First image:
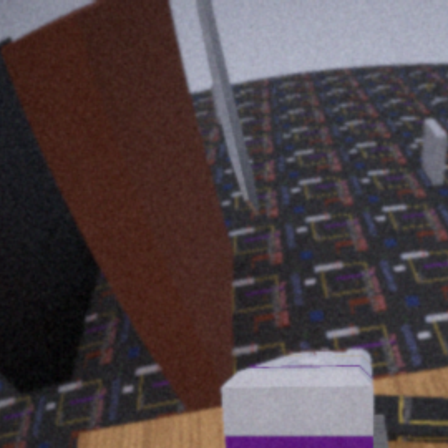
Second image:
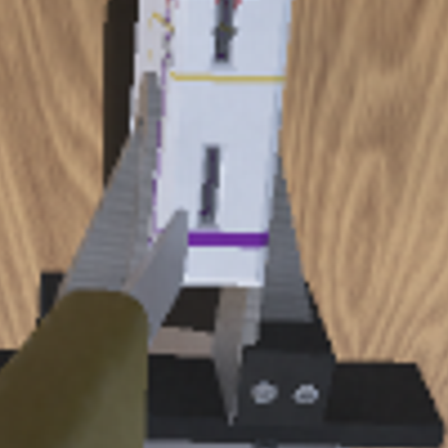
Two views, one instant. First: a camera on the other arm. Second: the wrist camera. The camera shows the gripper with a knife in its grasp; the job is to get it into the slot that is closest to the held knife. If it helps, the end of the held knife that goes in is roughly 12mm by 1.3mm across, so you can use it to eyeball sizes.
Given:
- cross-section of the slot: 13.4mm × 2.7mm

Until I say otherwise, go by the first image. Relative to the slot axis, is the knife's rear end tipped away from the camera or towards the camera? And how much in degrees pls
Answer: 3 deg away

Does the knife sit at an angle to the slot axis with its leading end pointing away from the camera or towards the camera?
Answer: Towards

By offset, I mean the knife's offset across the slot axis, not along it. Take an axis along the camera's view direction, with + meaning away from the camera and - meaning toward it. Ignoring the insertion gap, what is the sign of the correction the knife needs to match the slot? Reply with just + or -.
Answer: +

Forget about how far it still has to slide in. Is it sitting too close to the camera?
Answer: Yes

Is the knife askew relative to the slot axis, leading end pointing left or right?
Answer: Right

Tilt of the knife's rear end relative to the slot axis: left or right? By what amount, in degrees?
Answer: 15 deg left
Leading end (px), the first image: (252, 207)
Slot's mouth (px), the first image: (304, 362)
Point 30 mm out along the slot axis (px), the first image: (303, 181)
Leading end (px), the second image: (185, 237)
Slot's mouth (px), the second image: (211, 185)
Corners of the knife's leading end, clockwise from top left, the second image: (185, 209), (189, 209), (186, 265), (182, 265)
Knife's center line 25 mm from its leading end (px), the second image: (163, 274)
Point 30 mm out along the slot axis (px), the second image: (241, 224)
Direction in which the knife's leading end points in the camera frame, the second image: [0.26, -0.32, 0.91]
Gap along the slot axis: 25 mm
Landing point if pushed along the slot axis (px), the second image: (165, 203)
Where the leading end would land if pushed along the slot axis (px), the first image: (253, 364)

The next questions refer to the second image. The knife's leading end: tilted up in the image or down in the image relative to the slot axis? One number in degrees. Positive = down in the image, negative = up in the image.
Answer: 1
